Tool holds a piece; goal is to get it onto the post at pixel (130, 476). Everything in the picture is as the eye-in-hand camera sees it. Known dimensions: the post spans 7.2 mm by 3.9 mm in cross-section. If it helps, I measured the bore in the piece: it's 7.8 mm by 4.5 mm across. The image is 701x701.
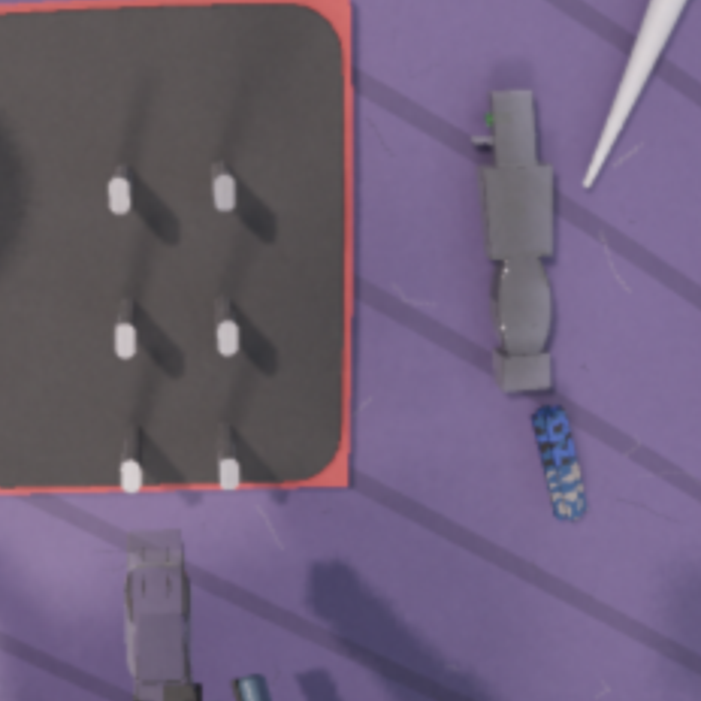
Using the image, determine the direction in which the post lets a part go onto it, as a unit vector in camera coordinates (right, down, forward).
[0.05, -0.34, 0.94]
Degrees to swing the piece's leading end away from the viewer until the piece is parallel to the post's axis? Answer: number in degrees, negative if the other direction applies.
0
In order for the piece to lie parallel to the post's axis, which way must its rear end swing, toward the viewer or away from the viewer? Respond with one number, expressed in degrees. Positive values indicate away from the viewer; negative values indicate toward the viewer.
0
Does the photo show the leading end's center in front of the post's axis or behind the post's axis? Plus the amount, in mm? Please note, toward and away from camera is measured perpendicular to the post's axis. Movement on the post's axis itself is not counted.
in front, 8.3 mm
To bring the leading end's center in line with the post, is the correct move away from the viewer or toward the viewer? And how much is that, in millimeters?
away, 8.3 mm
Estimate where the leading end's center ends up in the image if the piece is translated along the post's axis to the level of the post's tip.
[158, 442]
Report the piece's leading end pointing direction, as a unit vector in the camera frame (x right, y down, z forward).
[0.01, -0.34, 0.94]
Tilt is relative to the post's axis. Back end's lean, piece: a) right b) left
a
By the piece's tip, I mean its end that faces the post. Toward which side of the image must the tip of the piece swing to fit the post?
Right
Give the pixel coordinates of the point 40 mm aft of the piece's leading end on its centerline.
[162, 689]
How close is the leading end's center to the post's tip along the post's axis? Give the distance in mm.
58.0 mm
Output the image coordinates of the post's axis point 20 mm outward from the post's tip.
[127, 514]
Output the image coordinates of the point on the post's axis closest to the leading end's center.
[120, 603]
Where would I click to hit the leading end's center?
[154, 562]
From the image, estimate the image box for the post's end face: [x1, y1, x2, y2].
[121, 461, 140, 492]
